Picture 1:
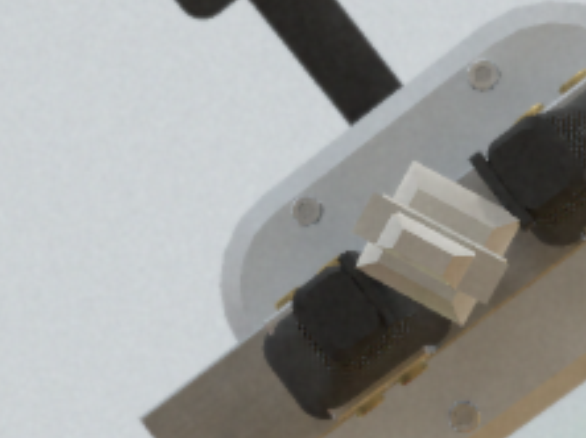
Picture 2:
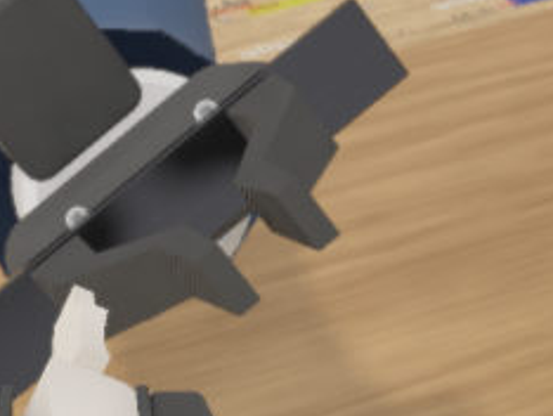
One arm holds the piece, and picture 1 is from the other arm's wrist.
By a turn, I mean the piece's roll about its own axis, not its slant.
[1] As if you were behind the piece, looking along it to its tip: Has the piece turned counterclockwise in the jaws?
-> No
